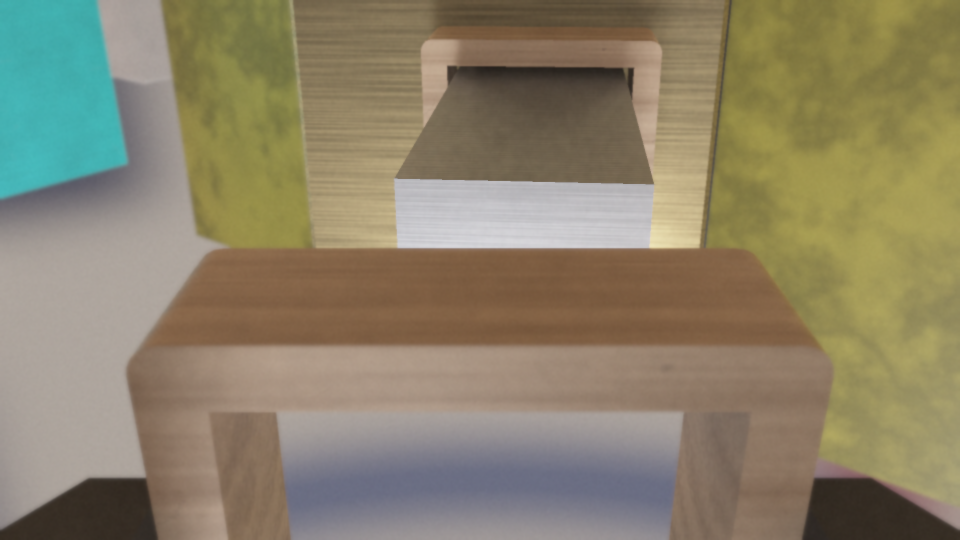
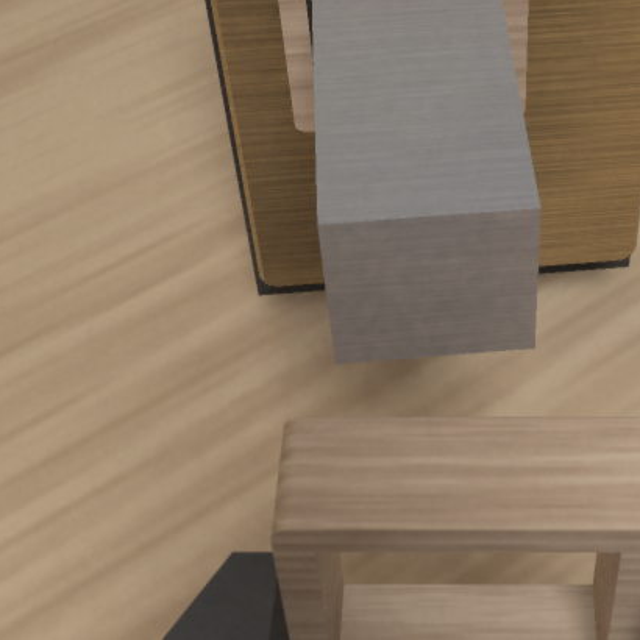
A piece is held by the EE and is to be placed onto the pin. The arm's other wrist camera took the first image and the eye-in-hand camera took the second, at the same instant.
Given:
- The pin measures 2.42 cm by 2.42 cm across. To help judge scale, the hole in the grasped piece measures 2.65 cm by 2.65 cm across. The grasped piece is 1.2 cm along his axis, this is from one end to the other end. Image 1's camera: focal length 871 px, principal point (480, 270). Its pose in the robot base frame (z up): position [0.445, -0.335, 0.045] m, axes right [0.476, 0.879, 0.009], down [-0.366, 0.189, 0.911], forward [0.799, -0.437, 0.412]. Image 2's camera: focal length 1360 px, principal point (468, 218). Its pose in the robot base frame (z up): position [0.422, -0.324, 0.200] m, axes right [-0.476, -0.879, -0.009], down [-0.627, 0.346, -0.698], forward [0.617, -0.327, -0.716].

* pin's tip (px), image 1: (521, 298)
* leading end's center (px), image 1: (479, 476)
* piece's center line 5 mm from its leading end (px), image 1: (479, 527)
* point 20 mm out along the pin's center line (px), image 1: (507, 411)
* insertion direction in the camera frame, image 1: [0.10, -0.41, 0.91]
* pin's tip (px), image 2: (432, 290)
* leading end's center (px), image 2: (468, 516)
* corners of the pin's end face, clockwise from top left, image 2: (317, 224), (540, 208), (534, 348), (335, 364)
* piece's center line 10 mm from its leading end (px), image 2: (468, 608)
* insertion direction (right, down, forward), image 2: [-0.10, -0.71, 0.70]
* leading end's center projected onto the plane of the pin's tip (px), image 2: (443, 295)
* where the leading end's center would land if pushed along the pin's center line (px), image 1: (508, 289)
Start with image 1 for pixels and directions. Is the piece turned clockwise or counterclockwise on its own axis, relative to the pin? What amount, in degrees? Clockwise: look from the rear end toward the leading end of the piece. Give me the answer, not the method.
1° clockwise
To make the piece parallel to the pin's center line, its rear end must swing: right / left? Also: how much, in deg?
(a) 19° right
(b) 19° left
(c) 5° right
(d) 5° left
d
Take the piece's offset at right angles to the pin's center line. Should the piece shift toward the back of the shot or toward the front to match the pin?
Toward the back
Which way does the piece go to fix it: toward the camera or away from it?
Away from the camera, 0.8 mm.
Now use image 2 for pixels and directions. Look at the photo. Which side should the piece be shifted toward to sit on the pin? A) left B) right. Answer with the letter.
A
